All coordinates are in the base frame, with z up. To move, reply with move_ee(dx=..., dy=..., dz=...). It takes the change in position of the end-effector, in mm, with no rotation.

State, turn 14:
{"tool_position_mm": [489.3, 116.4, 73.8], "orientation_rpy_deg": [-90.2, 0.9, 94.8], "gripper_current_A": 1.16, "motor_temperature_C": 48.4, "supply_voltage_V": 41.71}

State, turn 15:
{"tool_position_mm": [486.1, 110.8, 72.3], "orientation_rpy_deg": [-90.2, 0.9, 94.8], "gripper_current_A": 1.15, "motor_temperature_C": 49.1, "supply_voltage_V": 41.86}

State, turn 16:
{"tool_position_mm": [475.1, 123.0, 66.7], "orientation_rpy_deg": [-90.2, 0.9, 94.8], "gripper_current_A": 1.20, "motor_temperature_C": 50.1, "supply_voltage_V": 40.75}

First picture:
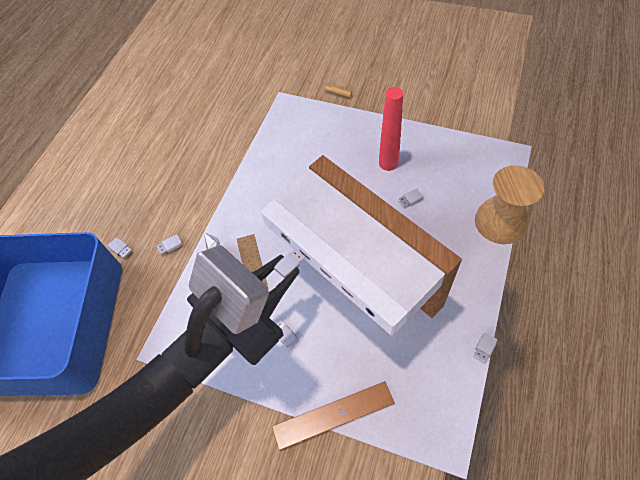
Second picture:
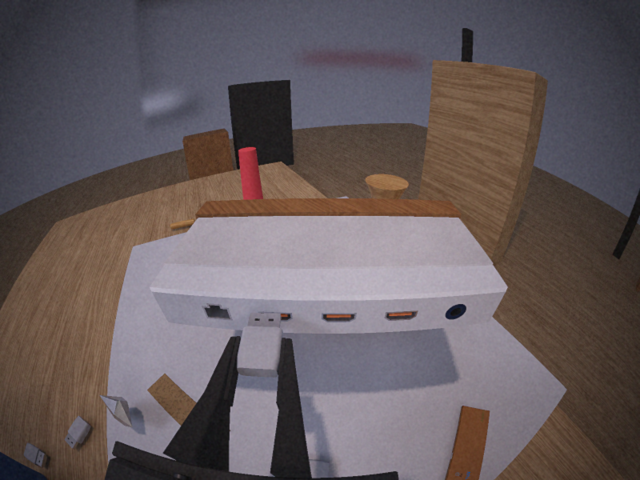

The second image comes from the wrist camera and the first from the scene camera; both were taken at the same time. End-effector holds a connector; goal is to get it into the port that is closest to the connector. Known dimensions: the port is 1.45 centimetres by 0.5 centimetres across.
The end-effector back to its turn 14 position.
move_ee(dx=14.2, dy=-6.6, dz=7.1)
